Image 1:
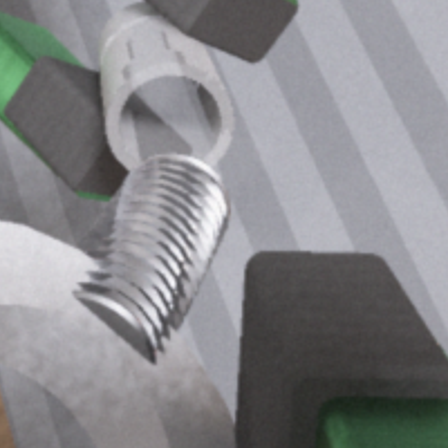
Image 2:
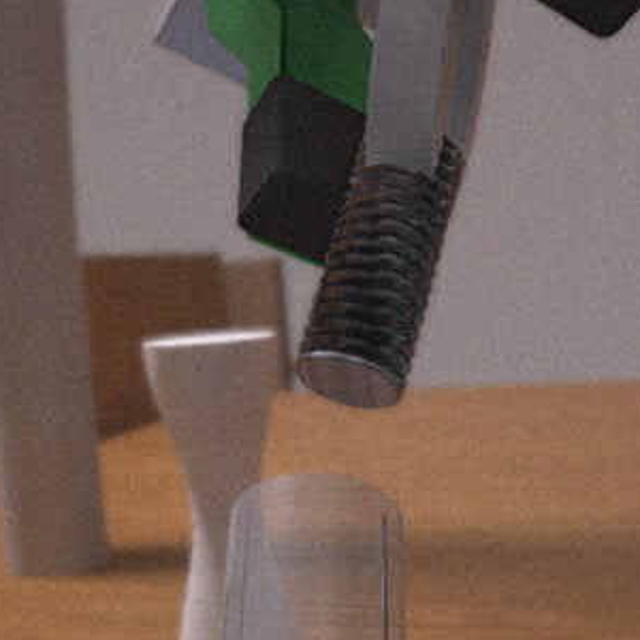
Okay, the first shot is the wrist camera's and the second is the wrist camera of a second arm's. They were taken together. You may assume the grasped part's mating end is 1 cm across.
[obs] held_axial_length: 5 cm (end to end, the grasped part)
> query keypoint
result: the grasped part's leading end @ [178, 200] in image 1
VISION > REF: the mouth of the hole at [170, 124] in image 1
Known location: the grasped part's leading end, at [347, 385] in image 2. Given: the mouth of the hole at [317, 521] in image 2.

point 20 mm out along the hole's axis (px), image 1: [193, 205]
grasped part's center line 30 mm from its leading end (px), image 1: [57, 406]
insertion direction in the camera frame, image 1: [-0.04, -0.28, 0.96]
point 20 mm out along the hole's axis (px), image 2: [323, 325]
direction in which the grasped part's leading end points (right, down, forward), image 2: [-0.24, 0.91, -0.34]
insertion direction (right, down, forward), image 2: [0.00, 0.81, -0.59]
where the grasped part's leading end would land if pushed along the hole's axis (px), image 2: [345, 526]
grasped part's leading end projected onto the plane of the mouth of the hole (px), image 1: [164, 145]
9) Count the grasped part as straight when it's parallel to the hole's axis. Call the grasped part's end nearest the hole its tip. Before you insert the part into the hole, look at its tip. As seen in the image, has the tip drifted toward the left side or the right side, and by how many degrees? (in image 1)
The right side, 21 degrees
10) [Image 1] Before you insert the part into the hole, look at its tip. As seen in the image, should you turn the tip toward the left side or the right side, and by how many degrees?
The left side, 21 degrees
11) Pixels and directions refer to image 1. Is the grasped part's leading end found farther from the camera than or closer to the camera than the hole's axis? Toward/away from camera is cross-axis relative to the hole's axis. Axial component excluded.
farther
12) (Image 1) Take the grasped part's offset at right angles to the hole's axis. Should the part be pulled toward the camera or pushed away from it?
pulled
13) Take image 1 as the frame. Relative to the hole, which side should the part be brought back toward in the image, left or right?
Right
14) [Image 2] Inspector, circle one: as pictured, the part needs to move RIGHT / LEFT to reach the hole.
Left
